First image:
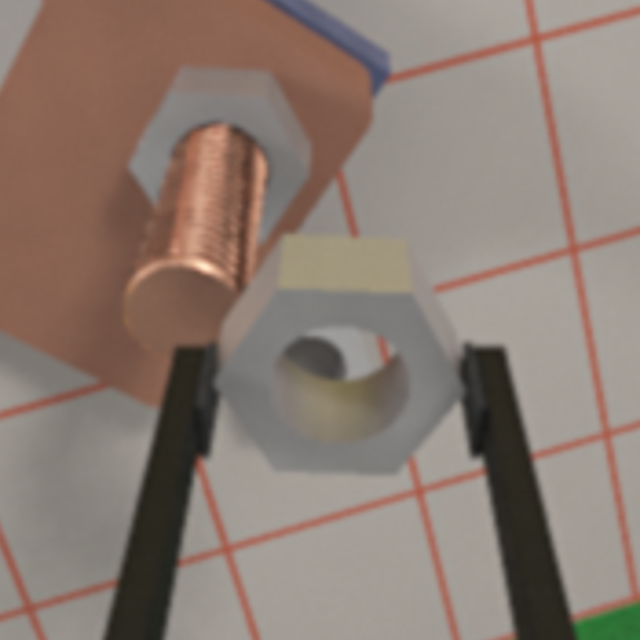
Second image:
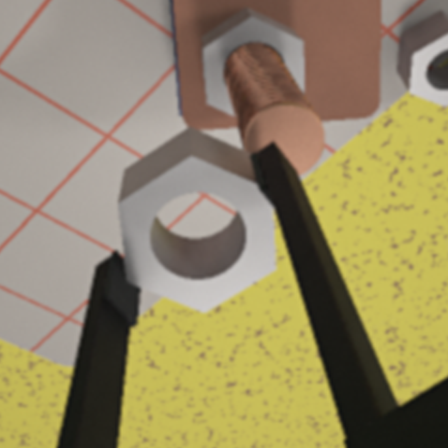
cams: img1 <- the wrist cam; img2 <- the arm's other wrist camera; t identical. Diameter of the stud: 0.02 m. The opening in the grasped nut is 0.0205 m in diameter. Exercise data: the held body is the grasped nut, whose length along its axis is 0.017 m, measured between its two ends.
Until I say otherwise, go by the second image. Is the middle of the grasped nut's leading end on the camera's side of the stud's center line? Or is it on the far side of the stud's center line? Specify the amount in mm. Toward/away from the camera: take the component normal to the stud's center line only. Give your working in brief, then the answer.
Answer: The second image: leading end at (195, 199), stud at (284, 142)
The first image: leading end at (339, 326), stud at (183, 314)
Let g be the gap along the axis, d the offset away from the second image's camera, and s the offset to the right in the second image
s ≈ -23.3 mm
In the second image it looks 4.2 mm out along the axis: 0.41 g + 0.89 d + 0.17 s = 4.2
In the first image it looks -4.0 mm out along the axis: 0.52 g - 0.84 d - 0.12 s = -4.0
Solving: g = 1.0 mm, d = 8.7 mm
So: Far side, 8.7 mm

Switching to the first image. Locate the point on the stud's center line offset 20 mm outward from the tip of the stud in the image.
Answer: (166, 385)

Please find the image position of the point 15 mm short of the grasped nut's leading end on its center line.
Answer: (339, 379)

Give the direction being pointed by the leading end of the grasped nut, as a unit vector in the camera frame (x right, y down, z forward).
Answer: [0.00, -0.52, 0.85]

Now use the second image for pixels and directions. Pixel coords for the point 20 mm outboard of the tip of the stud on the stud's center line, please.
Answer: (301, 180)

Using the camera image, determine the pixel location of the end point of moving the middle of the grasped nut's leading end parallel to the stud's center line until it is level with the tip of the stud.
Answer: (195, 197)

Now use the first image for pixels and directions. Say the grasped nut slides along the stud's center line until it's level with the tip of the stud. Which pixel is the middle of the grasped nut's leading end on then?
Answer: (339, 323)
